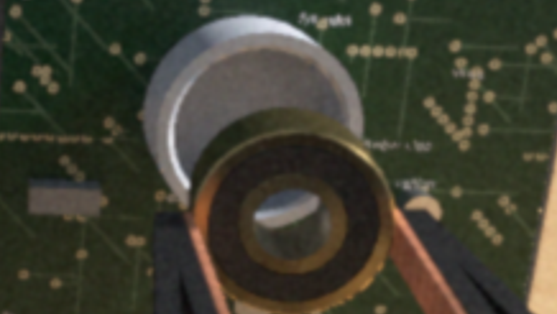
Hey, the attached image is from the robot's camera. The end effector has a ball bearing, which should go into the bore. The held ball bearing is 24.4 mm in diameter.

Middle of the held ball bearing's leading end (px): (282, 196)
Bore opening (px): (259, 133)
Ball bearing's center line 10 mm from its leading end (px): (291, 223)
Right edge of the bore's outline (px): (344, 133)
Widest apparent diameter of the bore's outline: 174 px
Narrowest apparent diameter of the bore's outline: 159 px
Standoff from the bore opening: 24 mm
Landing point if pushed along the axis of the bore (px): (239, 143)
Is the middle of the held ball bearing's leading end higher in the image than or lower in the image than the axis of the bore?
Lower
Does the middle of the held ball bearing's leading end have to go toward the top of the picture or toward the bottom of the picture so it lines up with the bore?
Up
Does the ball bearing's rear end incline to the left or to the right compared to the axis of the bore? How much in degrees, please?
Left, 8°
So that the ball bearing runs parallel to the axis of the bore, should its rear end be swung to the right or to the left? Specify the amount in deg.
Right, 8°
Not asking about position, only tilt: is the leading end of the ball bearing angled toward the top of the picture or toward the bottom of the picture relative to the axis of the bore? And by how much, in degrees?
0°
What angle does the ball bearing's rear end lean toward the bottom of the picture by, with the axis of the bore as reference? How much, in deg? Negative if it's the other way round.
0
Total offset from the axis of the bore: 3 mm
